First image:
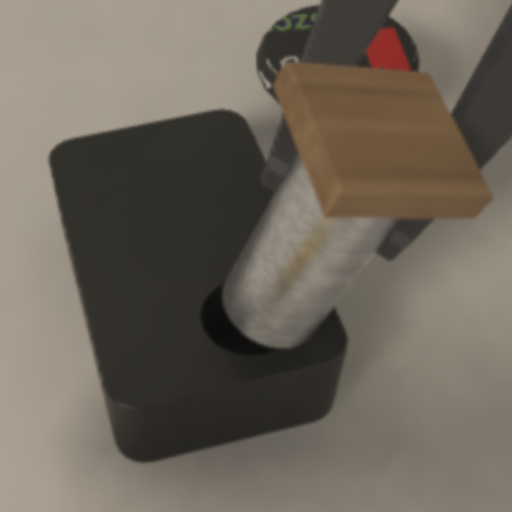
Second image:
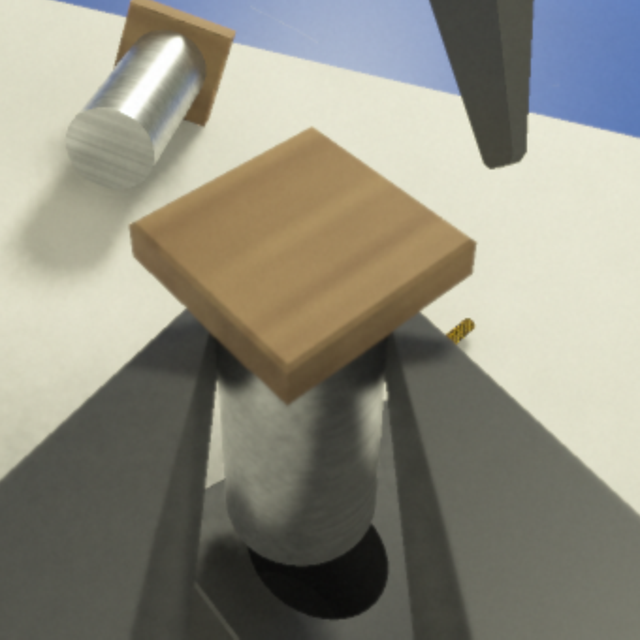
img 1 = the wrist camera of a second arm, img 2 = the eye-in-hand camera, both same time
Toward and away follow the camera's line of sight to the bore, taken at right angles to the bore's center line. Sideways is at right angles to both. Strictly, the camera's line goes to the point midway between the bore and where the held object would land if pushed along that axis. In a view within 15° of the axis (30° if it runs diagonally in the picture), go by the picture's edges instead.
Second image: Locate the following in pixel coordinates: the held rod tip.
[301, 494]

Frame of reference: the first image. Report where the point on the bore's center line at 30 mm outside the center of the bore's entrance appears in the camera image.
[256, 211]

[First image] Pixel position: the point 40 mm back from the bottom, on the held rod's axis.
[367, 159]

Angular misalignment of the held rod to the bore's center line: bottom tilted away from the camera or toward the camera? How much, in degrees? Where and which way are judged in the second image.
Away, 12°

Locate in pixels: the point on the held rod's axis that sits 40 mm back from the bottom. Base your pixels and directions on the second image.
[301, 276]

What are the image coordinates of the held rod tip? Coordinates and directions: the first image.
[270, 304]

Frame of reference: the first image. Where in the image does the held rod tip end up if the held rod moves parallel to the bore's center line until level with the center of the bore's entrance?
[268, 329]

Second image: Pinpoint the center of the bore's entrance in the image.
[318, 549]

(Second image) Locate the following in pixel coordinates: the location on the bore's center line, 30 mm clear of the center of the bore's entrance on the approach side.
[393, 391]

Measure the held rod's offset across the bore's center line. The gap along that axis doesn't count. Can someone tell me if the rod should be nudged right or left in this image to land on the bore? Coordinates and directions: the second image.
It should be nudged right.

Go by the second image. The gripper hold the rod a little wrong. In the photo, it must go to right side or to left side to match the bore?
Right side

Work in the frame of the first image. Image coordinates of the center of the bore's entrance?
[248, 315]

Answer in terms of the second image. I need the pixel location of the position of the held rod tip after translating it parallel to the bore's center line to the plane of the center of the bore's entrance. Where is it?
[283, 533]

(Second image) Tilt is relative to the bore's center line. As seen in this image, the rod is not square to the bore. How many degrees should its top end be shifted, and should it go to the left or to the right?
13 degrees, to the right

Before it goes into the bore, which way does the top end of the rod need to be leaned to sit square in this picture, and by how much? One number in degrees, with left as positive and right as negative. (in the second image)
-13°
